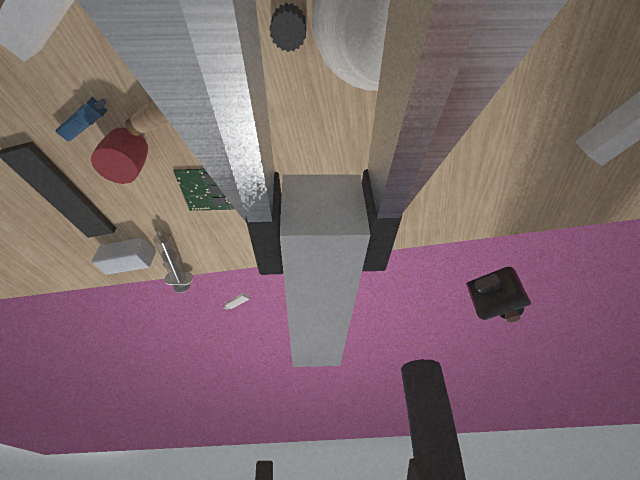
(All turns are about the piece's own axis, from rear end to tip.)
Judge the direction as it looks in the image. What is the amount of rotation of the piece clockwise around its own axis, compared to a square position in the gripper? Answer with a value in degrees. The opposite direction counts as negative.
1
